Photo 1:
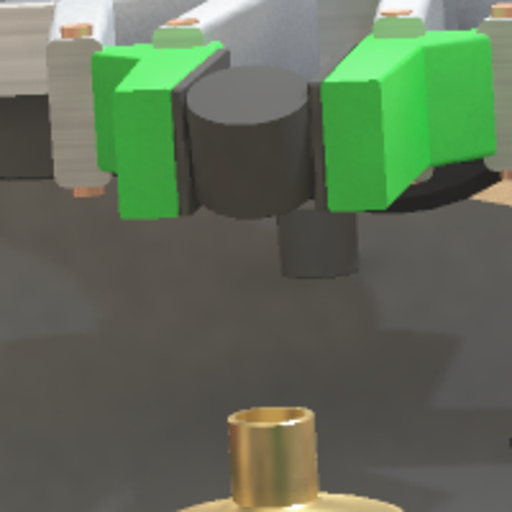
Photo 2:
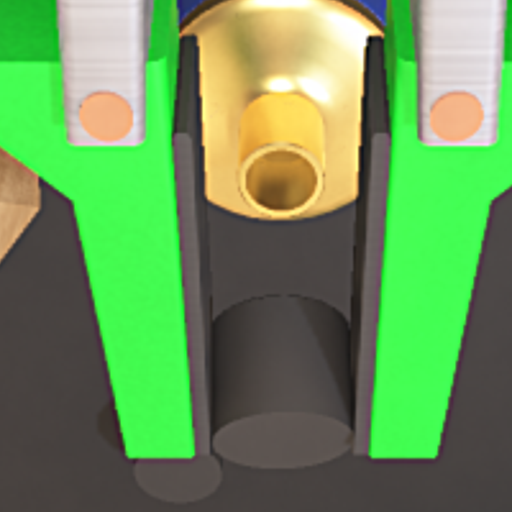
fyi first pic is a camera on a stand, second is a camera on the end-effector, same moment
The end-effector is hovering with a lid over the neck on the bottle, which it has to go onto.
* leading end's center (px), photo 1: (256, 189)
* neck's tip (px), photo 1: (270, 415)
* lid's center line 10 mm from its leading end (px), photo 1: (250, 121)
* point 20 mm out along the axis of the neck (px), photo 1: (261, 262)
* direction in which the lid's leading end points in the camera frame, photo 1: [0.10, 0.88, 0.47]
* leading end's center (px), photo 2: (279, 328)
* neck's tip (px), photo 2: (281, 181)
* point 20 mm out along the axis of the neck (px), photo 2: (281, 284)
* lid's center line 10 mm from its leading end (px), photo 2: (282, 409)
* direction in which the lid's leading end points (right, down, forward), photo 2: [-0.03, -0.96, 0.28]
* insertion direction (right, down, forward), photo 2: [0.00, -0.80, 0.60]
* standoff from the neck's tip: 29.4 mm
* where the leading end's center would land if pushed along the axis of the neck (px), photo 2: (279, 171)
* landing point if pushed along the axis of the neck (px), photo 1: (270, 412)

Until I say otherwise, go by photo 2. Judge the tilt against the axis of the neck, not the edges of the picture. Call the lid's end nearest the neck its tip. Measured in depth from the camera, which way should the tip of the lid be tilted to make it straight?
Away from the camera

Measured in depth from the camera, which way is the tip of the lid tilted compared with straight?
Toward the camera

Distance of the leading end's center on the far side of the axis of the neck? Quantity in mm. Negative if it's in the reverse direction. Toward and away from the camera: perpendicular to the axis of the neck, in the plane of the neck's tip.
-1.4

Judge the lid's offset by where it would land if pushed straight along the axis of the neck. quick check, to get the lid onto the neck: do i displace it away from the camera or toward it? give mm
away from the camera, 1.4 mm

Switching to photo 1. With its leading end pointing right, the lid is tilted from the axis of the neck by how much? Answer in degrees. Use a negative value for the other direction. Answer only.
1

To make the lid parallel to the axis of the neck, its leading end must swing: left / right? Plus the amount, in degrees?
1° left
